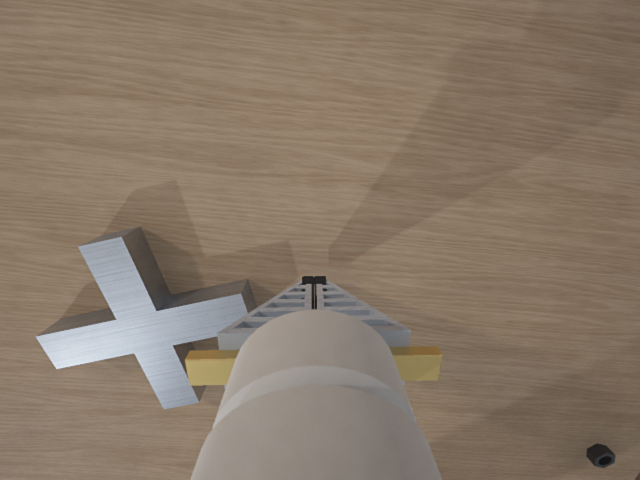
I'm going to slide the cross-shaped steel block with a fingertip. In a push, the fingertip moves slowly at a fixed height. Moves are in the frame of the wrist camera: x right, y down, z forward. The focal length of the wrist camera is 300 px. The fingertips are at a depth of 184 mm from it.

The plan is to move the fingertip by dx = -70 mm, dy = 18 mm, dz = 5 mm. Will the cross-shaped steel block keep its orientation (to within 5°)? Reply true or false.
true

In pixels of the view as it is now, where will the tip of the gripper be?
(201, 312)

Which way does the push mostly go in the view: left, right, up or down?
left

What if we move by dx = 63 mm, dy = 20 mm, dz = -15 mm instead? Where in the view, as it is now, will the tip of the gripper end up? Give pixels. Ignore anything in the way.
(426, 323)

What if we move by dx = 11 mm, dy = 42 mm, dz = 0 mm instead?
(331, 353)
